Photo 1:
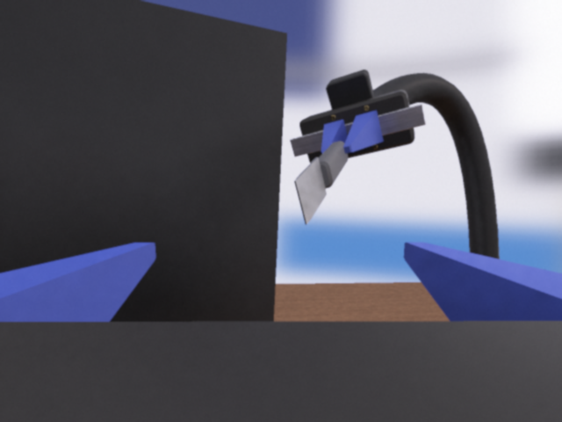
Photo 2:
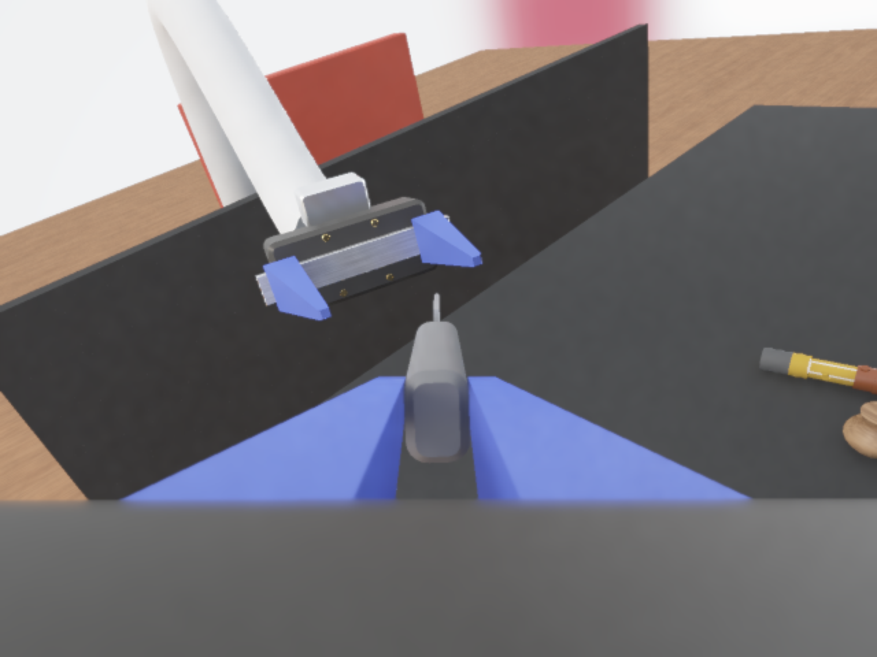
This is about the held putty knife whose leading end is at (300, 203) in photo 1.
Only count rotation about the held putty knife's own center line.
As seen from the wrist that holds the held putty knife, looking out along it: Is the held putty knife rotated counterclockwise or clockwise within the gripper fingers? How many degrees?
2° counterclockwise

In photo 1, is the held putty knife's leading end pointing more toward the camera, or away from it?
Toward

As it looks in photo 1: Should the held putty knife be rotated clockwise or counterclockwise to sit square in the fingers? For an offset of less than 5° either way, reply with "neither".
neither

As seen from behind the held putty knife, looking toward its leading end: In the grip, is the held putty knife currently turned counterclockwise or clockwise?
Counterclockwise

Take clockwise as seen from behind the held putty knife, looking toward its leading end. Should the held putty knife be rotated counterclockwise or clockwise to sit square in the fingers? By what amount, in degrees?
2° clockwise

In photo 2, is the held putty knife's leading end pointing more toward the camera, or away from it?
Away
